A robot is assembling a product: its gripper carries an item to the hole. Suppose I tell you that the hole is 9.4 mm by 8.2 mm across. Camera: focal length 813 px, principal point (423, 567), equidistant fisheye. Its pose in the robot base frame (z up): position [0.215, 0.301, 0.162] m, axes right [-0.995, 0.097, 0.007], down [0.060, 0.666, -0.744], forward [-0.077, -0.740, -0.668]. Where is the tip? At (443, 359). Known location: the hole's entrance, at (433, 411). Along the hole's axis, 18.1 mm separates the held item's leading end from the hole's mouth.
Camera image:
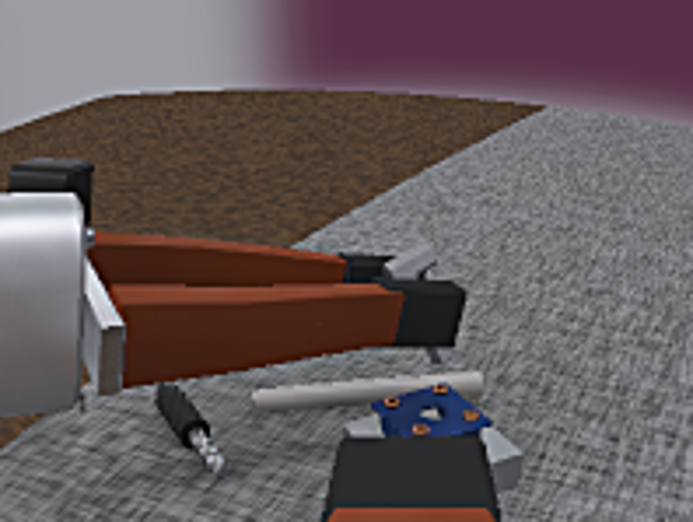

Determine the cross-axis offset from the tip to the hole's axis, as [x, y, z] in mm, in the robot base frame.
[3.3, 3.4, 0.0]
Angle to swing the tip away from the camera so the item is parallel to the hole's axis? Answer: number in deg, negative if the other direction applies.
+8
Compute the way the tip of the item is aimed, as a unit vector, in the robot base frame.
[-0.41, 0.17, -0.90]
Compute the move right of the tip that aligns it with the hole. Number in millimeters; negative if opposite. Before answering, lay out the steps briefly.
Tip at (443, 359), hole at (433, 411)
Gap along the axis ≈ 18.1 mm
Pushed straight in, it lands at (442, 406)
Its miss has a component of 8.5 px right
Scale that way ≈ 2.95 px/mm
Offset = 8.5 / 2.95 = 2.9 mm
Answer: -2.9
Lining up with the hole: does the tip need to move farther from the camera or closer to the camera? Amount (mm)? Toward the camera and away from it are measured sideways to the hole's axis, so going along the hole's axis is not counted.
Can't tell exactly from this view: probably between 12.0 mm closer and 2.0 mm closer. A closer look or another angle would help.
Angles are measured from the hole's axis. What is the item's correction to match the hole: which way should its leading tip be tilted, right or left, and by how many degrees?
Left, 25 degrees
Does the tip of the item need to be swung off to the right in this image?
No.
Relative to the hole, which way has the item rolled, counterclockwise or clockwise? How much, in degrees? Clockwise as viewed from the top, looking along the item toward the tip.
Can't tell exactly from this view: probably between 54° clockwise and 7° counterclockwise. A closer look or another angle would help.
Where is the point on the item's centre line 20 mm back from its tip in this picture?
(418, 306)
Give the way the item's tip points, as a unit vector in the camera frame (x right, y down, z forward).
[0.41, 0.76, 0.51]
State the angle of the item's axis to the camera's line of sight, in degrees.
72
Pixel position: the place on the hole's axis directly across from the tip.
(434, 364)
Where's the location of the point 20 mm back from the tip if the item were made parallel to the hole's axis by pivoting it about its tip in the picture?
(444, 304)
